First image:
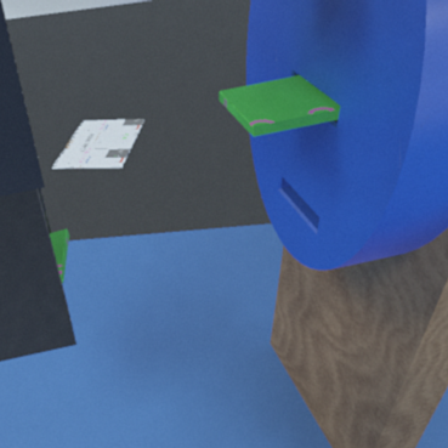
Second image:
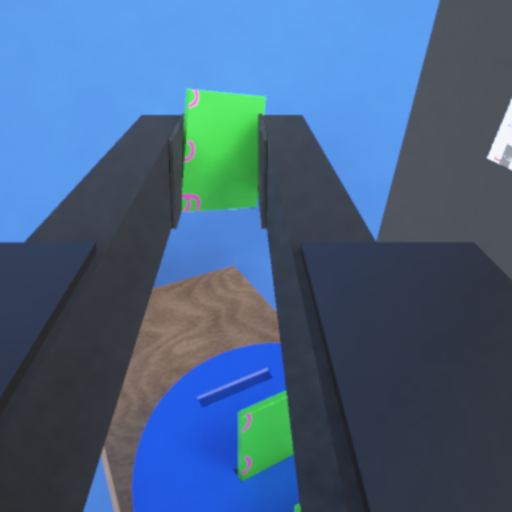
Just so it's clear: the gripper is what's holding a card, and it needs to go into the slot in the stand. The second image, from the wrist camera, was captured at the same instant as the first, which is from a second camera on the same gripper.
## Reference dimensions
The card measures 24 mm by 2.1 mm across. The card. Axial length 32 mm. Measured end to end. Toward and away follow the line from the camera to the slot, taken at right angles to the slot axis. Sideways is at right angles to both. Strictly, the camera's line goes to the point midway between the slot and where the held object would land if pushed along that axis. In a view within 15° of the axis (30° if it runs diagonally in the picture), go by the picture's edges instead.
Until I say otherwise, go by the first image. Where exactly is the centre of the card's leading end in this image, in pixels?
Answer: (65,254)
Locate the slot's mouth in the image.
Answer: (297,202)
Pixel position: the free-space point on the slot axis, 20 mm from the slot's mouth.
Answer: (227,217)
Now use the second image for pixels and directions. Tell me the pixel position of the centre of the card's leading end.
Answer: (218,209)
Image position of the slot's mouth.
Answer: (236,386)
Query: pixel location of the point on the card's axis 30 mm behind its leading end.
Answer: (227,100)
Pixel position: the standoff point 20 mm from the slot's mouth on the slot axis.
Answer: (236,334)
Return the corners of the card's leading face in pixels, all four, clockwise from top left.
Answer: (177,210), (252,206), (256,207), (180,212)
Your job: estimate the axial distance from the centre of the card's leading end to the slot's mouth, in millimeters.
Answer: 65.4 mm
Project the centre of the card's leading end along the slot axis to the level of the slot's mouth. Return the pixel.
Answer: (221,403)
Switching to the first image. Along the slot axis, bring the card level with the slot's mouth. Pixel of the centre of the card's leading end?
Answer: (310,202)
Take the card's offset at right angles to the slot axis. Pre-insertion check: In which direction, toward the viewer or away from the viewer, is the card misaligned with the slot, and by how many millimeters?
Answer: Toward the viewer, 7.9 mm
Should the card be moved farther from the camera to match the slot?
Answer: Yes
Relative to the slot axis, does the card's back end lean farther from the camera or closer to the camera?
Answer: Farther
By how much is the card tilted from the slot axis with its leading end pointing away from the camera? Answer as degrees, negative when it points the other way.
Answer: -12.8
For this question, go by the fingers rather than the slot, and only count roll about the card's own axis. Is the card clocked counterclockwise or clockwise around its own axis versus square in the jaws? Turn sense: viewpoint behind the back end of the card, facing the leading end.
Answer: Counterclockwise
